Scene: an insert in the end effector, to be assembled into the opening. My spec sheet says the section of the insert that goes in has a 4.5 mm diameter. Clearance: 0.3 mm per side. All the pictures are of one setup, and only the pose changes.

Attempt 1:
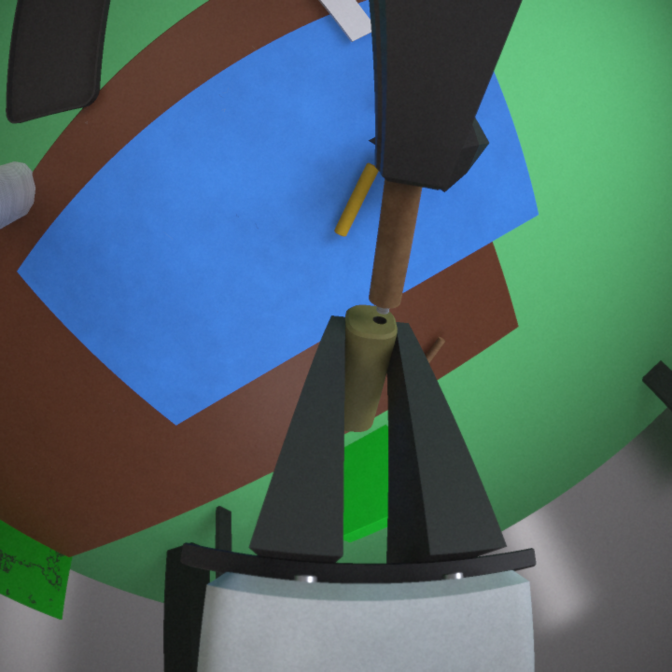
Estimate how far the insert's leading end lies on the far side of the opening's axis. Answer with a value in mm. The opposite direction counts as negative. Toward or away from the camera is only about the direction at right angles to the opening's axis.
-1.4
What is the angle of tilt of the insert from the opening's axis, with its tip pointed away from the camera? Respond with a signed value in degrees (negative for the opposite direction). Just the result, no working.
2.7
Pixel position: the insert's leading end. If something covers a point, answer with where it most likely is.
x=382, y=310
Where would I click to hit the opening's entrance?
x=379, y=320
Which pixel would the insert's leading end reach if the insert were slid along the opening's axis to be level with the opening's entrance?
x=380, y=322

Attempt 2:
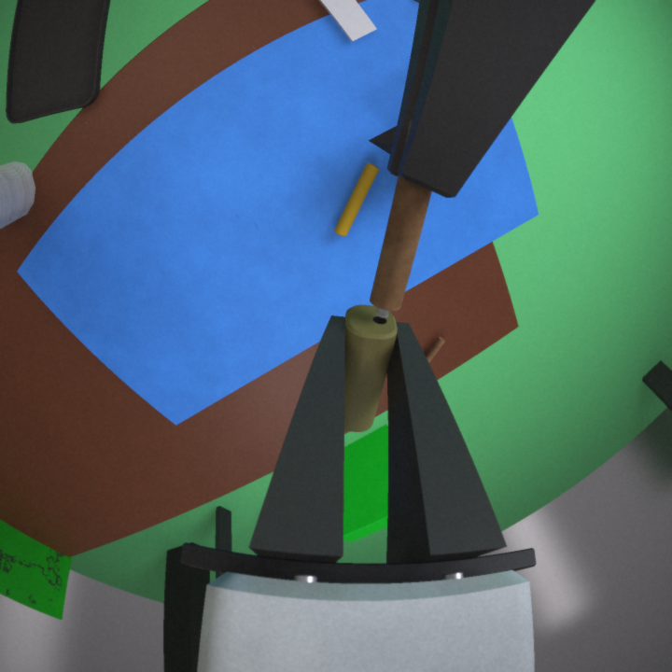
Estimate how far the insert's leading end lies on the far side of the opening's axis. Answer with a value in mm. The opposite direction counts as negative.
-1.4
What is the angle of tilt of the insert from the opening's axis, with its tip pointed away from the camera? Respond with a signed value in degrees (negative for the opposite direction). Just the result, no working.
-5.3
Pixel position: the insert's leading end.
x=382, y=314
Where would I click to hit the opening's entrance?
x=379, y=320
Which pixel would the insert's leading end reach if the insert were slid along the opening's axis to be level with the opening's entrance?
x=380, y=322

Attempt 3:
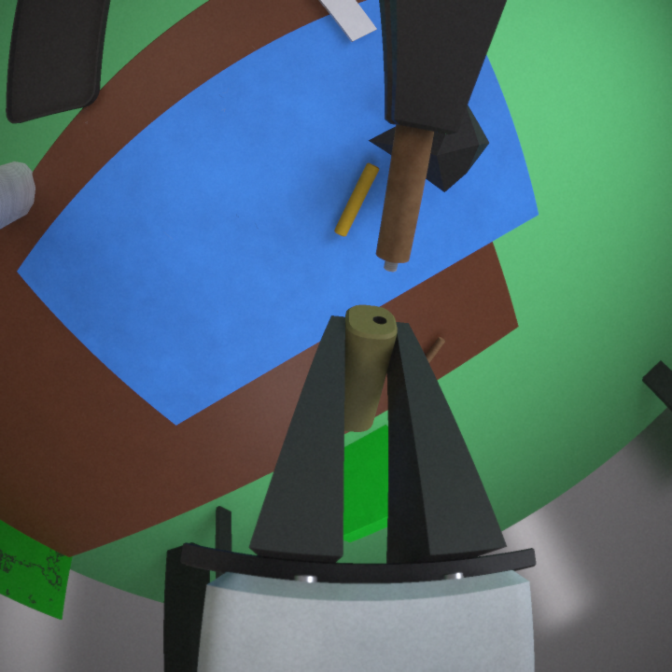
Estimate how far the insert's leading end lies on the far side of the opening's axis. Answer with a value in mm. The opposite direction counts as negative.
0.0
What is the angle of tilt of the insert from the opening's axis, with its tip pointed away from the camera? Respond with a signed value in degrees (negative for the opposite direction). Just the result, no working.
0.0
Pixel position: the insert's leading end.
x=390, y=269
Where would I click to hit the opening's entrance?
x=379, y=320
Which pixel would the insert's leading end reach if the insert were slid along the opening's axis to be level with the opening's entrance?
x=379, y=320

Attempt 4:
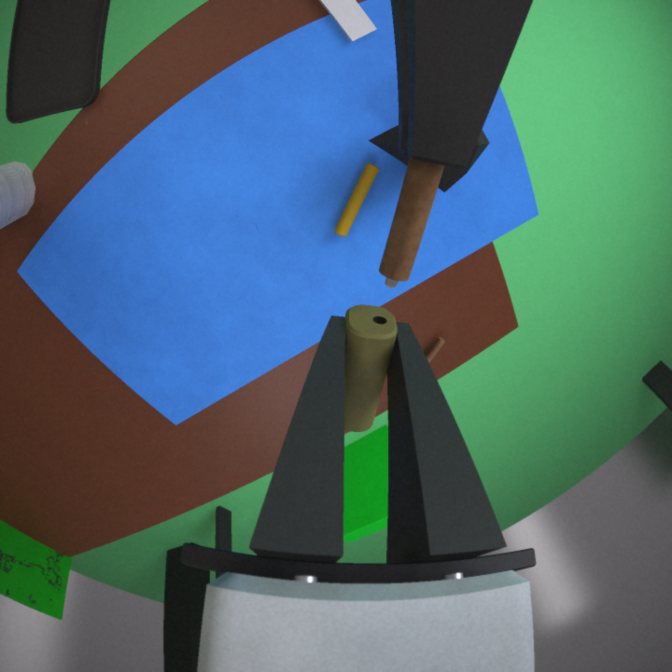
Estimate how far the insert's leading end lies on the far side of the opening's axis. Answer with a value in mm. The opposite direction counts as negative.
6.8
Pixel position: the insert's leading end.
x=390, y=285
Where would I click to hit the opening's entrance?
x=379, y=320
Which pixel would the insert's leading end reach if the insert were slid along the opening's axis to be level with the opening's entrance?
x=384, y=311

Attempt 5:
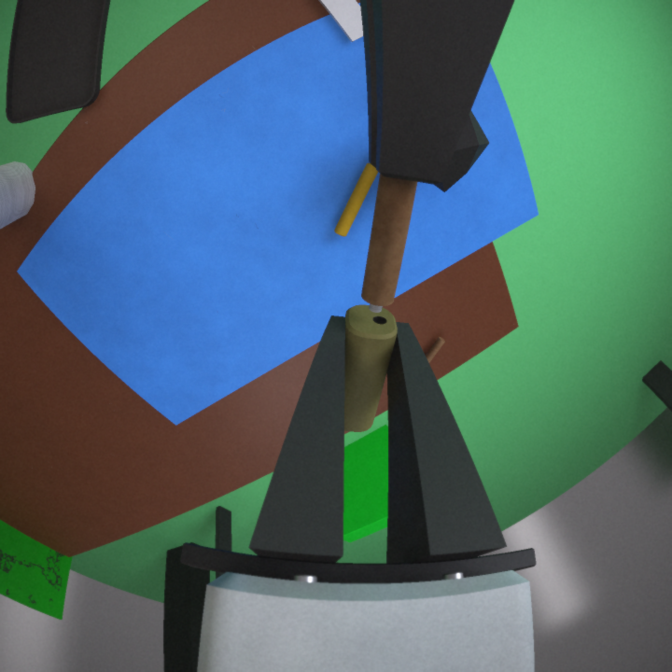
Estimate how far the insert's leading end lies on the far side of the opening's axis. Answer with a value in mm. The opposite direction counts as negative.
-3.3
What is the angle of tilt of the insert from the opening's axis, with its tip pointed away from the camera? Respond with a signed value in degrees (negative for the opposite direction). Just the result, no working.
0.0
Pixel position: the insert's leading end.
x=375, y=309
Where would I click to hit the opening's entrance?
x=379, y=320
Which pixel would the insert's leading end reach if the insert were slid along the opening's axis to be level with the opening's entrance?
x=372, y=323
